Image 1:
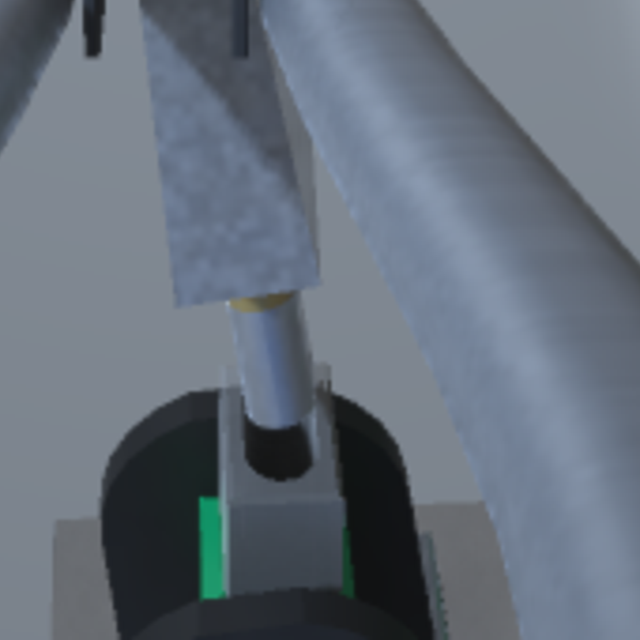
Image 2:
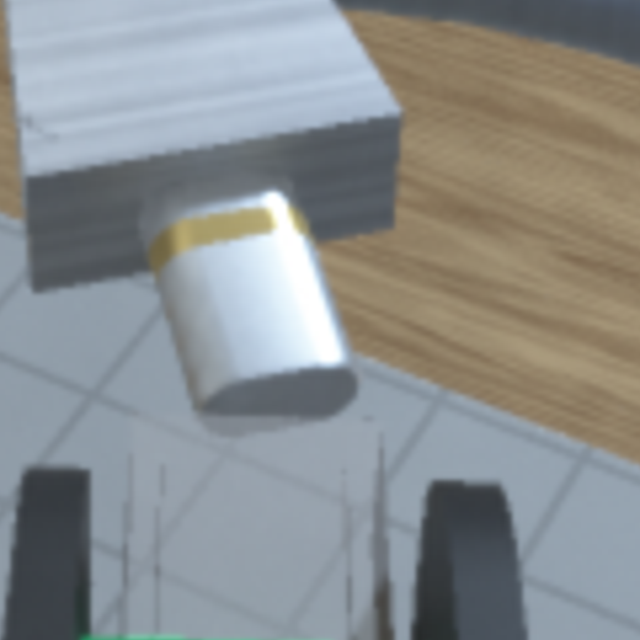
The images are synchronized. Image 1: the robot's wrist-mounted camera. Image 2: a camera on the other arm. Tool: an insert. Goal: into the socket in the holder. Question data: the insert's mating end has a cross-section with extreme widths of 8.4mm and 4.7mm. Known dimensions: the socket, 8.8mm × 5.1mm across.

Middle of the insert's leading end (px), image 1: (281, 391)
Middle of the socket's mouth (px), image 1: (279, 427)
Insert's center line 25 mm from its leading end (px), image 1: (218, 48)
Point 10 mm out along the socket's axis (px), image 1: (280, 319)
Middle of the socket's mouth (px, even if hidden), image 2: (253, 471)
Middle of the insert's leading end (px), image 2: (280, 401)
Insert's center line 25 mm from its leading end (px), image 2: (164, 50)
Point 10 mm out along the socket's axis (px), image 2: (253, 330)
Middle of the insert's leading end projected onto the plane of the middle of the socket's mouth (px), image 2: (280, 472)
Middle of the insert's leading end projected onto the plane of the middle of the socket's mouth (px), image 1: (280, 442)
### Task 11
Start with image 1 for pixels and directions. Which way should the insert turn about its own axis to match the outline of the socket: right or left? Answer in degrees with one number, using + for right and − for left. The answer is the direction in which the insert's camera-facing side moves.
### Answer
2
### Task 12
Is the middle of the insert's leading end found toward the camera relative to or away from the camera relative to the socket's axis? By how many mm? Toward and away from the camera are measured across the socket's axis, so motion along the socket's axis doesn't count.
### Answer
Toward, 1.3 mm
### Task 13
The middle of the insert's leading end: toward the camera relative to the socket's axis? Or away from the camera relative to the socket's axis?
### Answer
Toward
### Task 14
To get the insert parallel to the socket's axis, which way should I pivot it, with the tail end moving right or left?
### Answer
Right
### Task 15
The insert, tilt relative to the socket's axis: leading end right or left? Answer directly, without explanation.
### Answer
Right
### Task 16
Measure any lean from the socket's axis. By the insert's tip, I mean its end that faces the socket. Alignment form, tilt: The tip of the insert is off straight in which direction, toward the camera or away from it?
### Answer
The tip is off straight by 14° toward the camera.
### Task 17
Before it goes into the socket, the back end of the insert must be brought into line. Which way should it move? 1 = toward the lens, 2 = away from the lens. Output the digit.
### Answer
1
